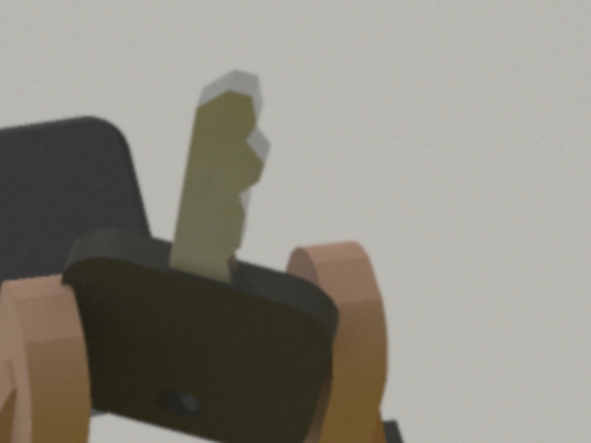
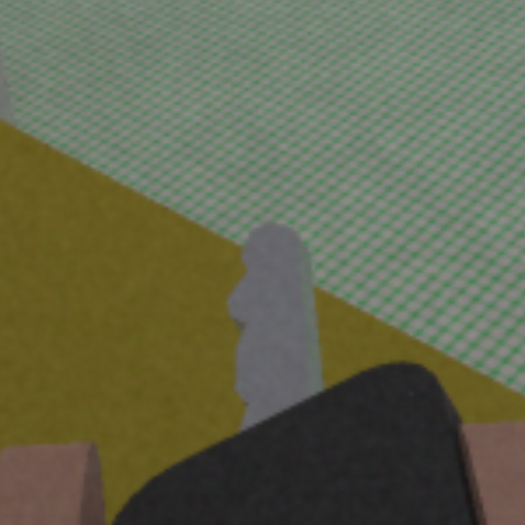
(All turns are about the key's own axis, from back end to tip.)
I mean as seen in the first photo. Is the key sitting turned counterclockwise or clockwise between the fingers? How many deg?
Clockwise, 27 degrees
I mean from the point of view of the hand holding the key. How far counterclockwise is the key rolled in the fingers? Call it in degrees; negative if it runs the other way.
27
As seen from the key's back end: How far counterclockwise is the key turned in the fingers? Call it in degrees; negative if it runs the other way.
27
